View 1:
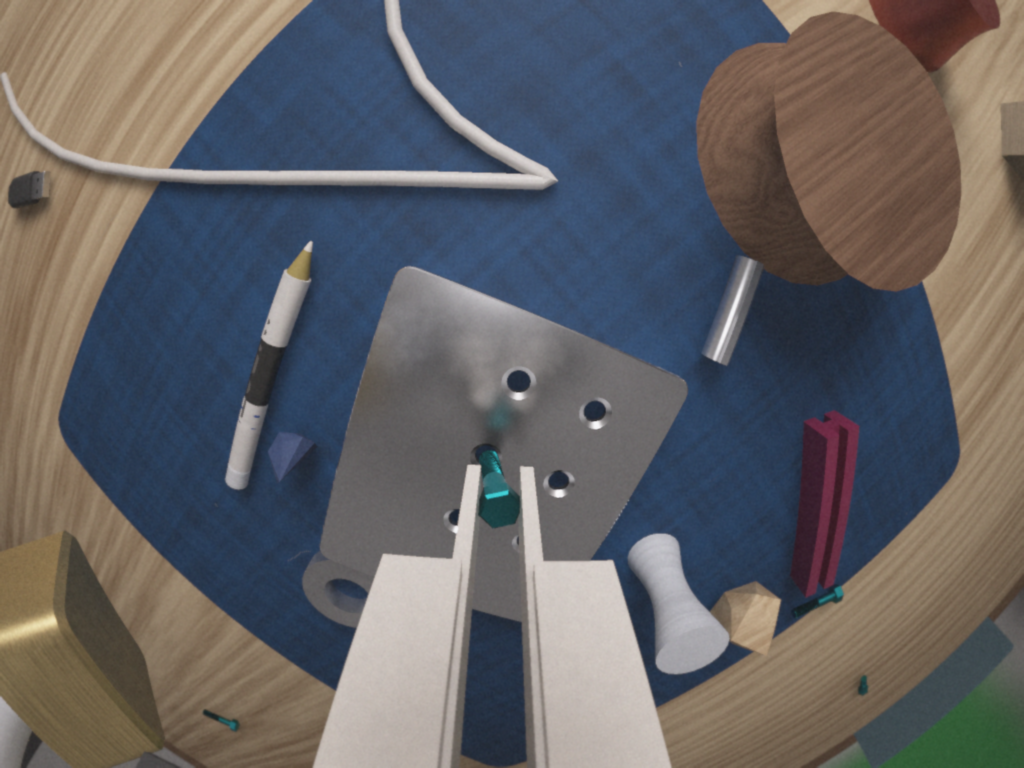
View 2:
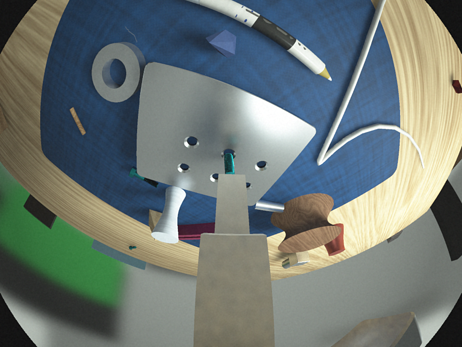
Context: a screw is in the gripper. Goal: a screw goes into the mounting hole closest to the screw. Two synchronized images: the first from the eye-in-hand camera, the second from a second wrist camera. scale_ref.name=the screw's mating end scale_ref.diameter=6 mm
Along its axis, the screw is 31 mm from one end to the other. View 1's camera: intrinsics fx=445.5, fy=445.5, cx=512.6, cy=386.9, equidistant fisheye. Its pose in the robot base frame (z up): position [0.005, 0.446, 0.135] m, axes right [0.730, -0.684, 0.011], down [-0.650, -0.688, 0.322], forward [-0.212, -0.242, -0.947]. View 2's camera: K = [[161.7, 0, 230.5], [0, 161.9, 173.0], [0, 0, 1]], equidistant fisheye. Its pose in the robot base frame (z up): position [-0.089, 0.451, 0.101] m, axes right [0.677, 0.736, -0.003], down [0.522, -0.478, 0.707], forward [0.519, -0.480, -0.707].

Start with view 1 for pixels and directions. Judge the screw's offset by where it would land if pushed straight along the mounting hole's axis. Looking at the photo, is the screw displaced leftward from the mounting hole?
No
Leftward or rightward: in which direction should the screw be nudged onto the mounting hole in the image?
Leftward
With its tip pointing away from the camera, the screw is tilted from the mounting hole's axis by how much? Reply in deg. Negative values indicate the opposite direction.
5
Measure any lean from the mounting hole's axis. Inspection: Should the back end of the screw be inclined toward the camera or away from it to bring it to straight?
The back end should be inclined 5° away from the camera.
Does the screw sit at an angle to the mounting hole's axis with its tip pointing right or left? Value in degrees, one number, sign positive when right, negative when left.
-7
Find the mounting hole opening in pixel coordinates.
(486, 457)
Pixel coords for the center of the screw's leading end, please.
(489, 459)
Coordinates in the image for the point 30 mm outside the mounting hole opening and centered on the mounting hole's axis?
(480, 516)
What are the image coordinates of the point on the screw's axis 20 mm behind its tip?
(495, 490)
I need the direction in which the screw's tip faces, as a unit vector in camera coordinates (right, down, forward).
[-0.14, -0.25, 0.96]
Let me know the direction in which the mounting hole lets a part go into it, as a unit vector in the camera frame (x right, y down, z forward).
[-0.01, -0.32, 0.95]
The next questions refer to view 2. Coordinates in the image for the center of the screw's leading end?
(228, 156)
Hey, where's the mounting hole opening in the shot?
(228, 154)
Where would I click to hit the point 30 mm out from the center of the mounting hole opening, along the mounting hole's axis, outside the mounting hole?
(227, 190)
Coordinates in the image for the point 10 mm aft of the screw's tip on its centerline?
(229, 168)
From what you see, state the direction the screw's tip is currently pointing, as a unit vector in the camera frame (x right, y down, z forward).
[-0.07, -0.79, 0.61]
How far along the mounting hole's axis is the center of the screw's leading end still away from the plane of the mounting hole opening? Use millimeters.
0.5 mm
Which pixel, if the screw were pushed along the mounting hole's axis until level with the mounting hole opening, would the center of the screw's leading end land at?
(228, 155)
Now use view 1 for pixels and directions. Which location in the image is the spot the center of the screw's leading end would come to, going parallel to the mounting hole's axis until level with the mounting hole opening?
(489, 458)
